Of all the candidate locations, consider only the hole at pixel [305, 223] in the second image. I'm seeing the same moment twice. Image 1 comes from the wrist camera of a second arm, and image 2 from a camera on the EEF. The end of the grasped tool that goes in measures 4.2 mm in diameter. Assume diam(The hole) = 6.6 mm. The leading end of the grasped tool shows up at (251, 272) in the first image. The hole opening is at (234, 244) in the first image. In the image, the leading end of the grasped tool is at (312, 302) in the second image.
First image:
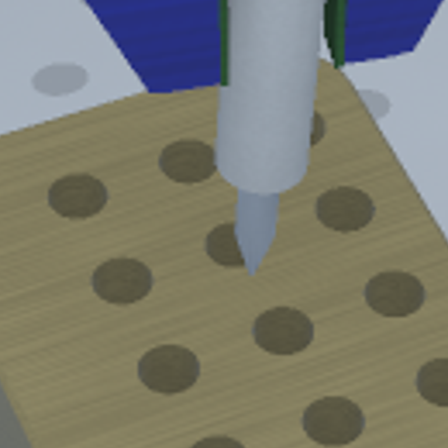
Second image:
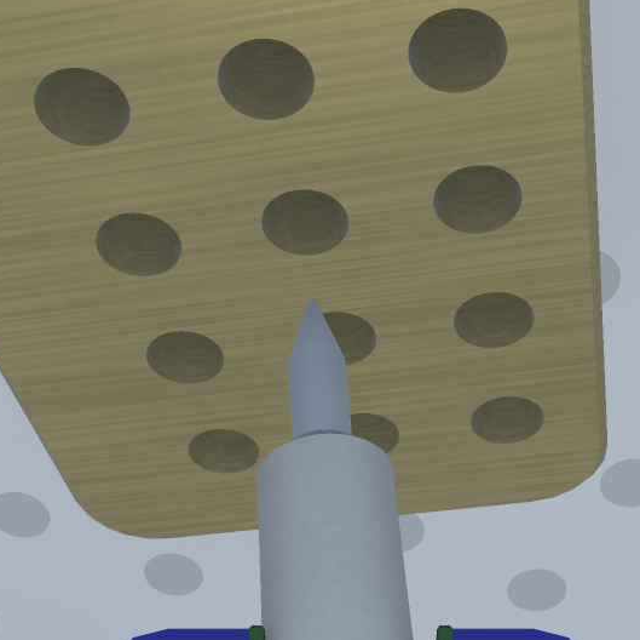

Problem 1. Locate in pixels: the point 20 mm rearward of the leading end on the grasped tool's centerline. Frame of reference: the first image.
(263, 138)
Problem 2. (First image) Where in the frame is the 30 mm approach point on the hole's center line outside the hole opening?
(229, 41)
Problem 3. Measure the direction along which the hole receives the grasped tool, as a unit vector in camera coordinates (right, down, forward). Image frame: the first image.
[-0.05, 0.53, 0.85]
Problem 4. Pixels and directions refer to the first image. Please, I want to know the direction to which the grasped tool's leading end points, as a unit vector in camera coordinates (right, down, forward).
[-0.12, 0.55, 0.83]
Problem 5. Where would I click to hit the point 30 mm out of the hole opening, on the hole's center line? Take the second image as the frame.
(292, 562)
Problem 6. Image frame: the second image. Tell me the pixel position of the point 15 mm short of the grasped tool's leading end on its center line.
(323, 454)
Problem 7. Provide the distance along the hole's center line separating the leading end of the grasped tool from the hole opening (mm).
2.3
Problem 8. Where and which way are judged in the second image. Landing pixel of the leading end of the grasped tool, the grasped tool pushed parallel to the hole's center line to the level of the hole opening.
(312, 282)
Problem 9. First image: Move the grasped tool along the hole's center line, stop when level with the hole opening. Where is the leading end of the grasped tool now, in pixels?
(251, 286)
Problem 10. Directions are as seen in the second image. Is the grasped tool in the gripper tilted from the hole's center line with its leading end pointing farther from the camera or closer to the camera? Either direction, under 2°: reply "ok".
ok
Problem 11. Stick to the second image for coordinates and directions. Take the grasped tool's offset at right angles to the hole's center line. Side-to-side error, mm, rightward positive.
0.7 mm
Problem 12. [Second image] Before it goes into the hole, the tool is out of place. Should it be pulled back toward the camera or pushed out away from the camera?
Pulled back
